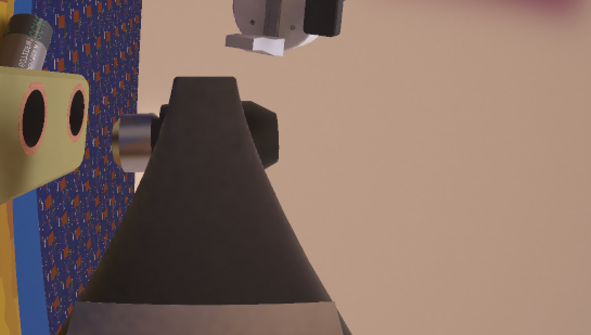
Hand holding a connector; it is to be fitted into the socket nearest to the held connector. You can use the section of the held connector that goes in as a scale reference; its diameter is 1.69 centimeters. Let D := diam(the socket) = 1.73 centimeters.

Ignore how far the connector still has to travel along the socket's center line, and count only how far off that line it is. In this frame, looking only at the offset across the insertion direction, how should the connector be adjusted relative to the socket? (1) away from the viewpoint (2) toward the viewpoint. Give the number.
2

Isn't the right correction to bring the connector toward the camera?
Yes

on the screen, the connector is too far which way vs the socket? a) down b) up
a

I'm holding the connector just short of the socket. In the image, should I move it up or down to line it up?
up

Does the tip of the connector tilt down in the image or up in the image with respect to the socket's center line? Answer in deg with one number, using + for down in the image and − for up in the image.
8

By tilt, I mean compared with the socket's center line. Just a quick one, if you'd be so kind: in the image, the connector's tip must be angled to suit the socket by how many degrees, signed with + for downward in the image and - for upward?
-8°

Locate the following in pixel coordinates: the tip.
(116, 143)

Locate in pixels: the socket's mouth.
(33, 118)

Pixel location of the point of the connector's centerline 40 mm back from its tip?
(255, 138)

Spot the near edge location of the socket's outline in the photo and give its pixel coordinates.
(22, 116)

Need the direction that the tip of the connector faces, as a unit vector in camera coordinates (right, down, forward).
[-1.00, 0.04, 0.05]

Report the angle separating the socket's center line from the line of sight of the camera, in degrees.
67 degrees

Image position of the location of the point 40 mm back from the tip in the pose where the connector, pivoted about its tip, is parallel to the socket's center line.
(254, 158)

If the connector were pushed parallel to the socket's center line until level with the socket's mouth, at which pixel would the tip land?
(36, 134)
